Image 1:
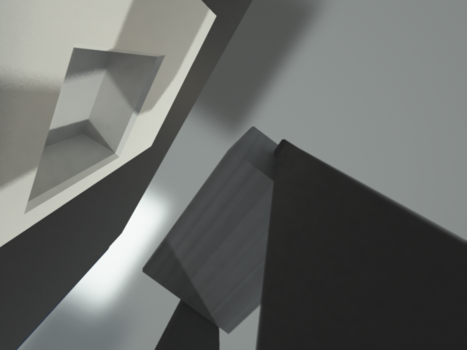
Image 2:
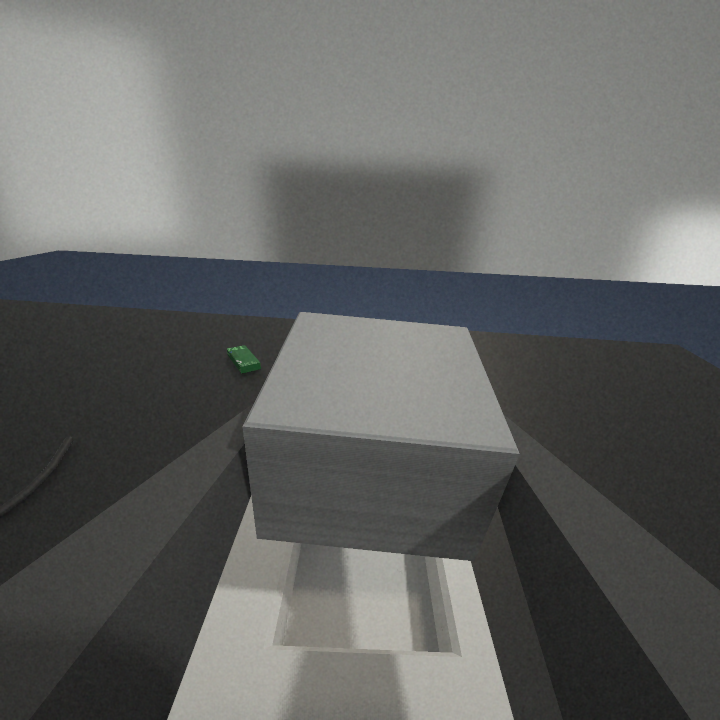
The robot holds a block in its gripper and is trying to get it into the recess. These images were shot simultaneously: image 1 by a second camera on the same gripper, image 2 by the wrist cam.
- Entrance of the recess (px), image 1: [105, 122]
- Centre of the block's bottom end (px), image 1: [205, 186]
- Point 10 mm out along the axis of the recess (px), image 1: [129, 136]
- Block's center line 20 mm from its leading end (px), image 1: [246, 217]
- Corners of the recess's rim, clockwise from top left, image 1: [78, 51], [161, 59], [118, 155], [30, 206]
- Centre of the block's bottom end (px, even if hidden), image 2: [369, 467]
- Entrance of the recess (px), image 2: [363, 560]
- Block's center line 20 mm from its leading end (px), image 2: [375, 415]
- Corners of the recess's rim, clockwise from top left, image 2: [301, 500], [427, 505], [453, 648], [271, 641]
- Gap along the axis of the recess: 44.5 mm
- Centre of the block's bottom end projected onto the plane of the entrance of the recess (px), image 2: [363, 566]
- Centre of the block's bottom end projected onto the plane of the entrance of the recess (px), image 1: [102, 123]
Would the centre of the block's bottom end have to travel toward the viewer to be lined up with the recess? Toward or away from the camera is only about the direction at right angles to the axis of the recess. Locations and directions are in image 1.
No
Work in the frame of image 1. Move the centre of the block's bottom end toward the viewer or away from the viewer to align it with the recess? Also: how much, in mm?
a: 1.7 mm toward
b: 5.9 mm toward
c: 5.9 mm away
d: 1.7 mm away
d
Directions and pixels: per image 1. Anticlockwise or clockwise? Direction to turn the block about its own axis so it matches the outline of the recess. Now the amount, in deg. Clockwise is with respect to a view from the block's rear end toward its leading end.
Anticlockwise, 2 degrees
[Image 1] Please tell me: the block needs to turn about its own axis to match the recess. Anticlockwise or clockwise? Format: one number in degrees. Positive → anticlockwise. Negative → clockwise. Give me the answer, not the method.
2
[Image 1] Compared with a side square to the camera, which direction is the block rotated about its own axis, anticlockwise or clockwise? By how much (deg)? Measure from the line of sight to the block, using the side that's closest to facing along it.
Anticlockwise, 26 degrees
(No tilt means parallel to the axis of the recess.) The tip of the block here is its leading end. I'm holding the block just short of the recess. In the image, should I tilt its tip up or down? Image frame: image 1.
Down
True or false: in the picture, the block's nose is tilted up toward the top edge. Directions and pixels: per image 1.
True
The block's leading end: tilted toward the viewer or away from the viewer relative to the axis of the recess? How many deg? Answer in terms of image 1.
Away, 4 degrees
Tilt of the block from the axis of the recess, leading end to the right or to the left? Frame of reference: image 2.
Left
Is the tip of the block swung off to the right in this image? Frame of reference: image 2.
No.
